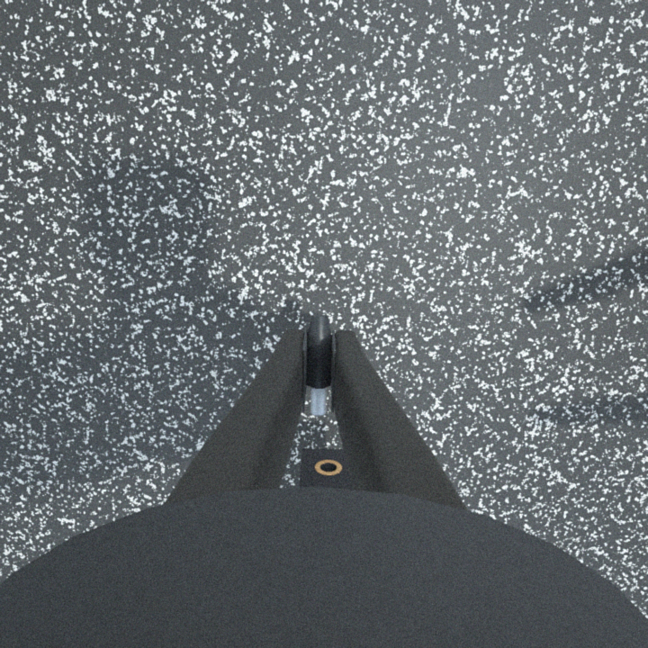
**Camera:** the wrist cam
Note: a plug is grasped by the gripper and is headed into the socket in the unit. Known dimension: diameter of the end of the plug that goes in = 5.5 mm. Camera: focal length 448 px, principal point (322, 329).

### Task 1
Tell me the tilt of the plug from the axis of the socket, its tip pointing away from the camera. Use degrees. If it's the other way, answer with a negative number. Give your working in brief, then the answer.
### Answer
Tip at (318, 414)
30 mm back along its center line: (319, 330)
If it were straight, that would be at (319, 332)
The difference has a component of 2.3 px away from the camera
At about 0.79 px/mm, that's 2.3 / 0.79 = 2.9 mm
Its rear end leans asin(2.9 / 30) = 6° that way, so its tip points toward the camera
=> -6
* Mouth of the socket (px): (328, 467)
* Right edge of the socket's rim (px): (337, 467)
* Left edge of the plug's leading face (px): (312, 414)
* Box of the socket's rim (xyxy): [319, 462, 337, 472]
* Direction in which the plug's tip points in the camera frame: [-0.02, 0.99, 0.17]
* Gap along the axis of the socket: 20.8 mm
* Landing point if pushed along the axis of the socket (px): (317, 466)
